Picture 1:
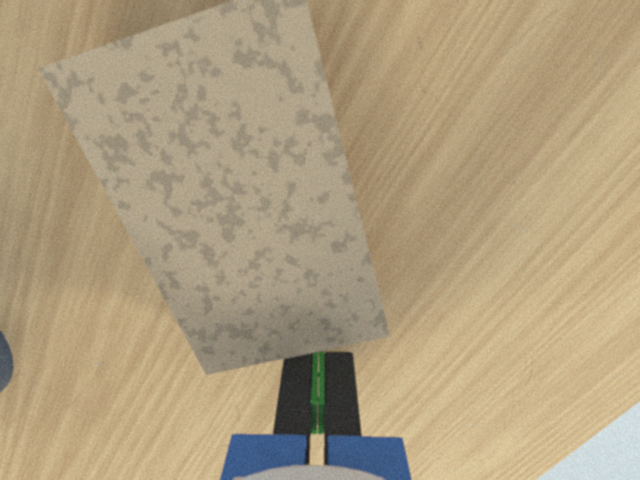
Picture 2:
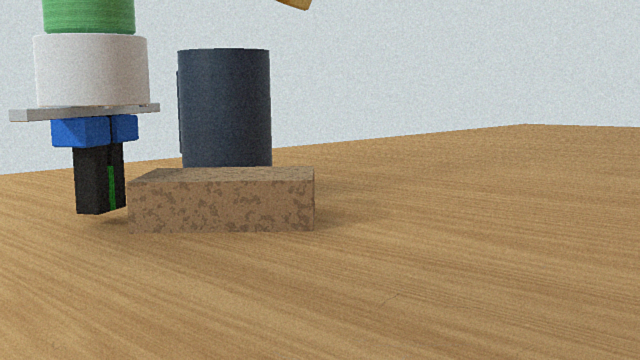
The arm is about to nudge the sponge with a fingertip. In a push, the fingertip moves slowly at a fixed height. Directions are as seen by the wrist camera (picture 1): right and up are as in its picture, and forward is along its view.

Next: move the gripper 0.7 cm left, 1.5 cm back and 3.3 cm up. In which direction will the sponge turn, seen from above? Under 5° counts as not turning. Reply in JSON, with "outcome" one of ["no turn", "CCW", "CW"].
{"outcome": "no turn"}

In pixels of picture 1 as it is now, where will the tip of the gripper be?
(298, 285)

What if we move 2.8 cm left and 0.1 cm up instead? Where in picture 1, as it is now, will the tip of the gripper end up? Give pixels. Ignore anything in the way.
(246, 363)

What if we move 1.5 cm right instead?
(355, 364)
